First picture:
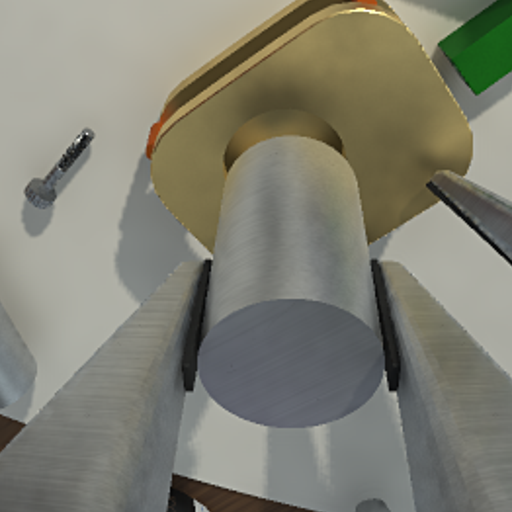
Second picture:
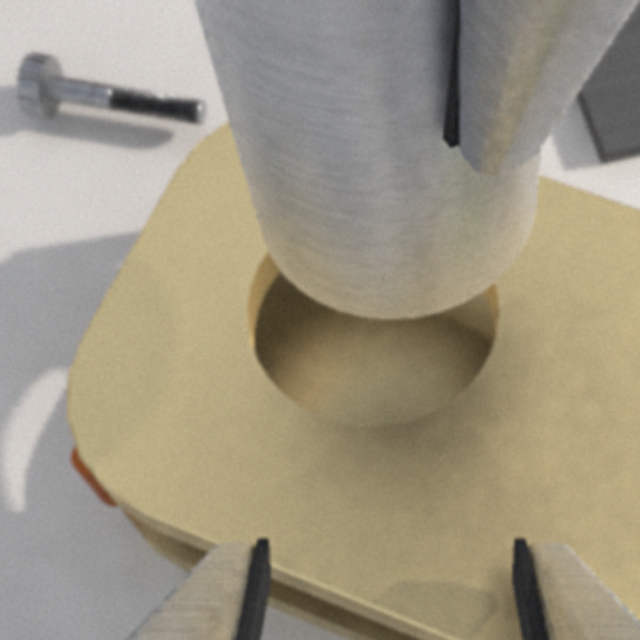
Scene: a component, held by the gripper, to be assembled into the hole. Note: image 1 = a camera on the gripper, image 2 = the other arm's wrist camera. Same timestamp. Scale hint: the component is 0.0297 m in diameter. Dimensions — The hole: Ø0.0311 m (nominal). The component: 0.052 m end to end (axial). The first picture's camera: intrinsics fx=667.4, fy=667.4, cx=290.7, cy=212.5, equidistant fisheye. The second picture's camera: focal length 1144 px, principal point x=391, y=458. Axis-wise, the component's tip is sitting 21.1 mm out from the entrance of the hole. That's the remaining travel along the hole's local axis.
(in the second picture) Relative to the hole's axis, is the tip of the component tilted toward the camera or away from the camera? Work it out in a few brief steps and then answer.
Tip at x=396, y=198
20 mm back along its center line: x=383, y=63
If it were straight, that would be at x=394, y=75
The difference has a component of 12.2 px away from the camera
At about 9.16 px/mm, that's 12.2 / 9.16 = 1.3 mm
Its back end leans asin(1.3 / 20) = 4° that way, so its tip points toward the camera
Answer: Toward
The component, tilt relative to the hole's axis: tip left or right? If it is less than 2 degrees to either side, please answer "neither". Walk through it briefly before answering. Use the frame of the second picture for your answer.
Tip at x=396, y=198
20 mm back along its center line: x=383, y=63
If it were straight, that would be at x=394, y=75
The difference has a component of 10.8 px left
At about 11.09 px/mm, that's 10.8 / 11.09 = 1.0 mm
Its back end leans asin(1.0 / 20) = 3° that way, so its tip points right
Answer: Right
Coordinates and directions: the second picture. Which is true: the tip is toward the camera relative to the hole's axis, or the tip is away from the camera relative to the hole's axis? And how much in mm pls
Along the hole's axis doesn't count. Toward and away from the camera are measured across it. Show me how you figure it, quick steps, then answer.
The second picture: tip at x=396, y=198, hole at x=372, y=308
The first picture: tip at x=291, y=196, hole at x=285, y=165
Let g be the gap along the axis, d the offset away from the second picture's camera, and s the offset to the right in the second picture
s ≈ 3.2 mm
In the second picture it looks 11.5 mm out along the axis: 0.46 g + 0.89 d - 0.02 s = 11.5
In the first picture it looks 6.8 mm out along the axis: 0.48 g - 0.54 d - 0.69 s = 6.8
Solving: g = 21.1 mm, d = 2.1 mm
Answer: Away, 2.1 mm
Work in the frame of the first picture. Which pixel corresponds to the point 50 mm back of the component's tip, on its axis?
x=291, y=359
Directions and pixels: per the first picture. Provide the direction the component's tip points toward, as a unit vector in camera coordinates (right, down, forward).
[0.00, -0.54, 0.84]
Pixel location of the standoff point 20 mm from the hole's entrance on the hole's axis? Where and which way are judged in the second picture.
x=367, y=221
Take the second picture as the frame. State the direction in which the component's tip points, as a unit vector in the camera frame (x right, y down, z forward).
[0.06, 0.40, 0.91]
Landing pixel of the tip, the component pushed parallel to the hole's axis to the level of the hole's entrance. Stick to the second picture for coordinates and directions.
x=398, y=292
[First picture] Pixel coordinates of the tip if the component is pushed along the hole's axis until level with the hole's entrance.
x=284, y=152
